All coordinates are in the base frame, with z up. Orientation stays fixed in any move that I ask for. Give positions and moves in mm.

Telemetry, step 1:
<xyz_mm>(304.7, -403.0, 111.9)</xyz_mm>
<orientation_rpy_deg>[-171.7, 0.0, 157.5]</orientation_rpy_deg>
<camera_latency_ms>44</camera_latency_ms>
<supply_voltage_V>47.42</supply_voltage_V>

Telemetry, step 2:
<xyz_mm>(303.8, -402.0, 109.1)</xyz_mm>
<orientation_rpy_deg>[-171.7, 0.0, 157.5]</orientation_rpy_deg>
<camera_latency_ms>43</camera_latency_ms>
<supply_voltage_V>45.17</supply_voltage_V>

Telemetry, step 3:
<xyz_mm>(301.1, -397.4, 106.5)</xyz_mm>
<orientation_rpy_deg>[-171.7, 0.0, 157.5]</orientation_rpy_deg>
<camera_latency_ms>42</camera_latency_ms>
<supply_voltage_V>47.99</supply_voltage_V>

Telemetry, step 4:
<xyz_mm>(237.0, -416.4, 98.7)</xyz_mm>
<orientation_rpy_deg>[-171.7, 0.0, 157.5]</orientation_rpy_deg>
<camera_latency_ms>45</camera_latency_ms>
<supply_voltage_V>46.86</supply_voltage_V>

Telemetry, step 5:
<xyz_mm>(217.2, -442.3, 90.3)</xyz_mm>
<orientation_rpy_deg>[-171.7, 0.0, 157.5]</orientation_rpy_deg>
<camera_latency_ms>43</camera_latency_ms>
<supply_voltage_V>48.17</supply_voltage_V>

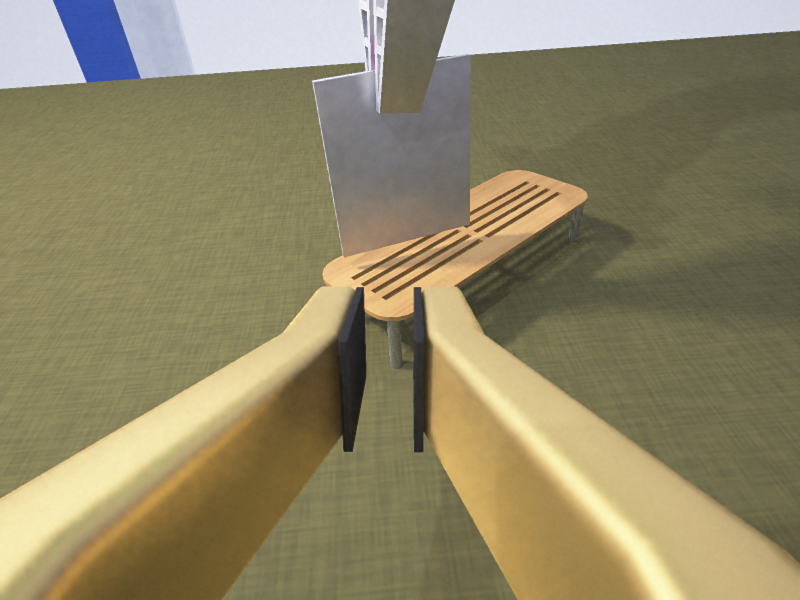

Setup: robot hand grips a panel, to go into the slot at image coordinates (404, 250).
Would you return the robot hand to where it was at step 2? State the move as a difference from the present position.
(86.6, 40.3, 18.8)
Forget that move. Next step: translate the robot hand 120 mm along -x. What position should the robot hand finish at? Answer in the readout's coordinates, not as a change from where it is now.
(97.2, -442.3, 90.3)
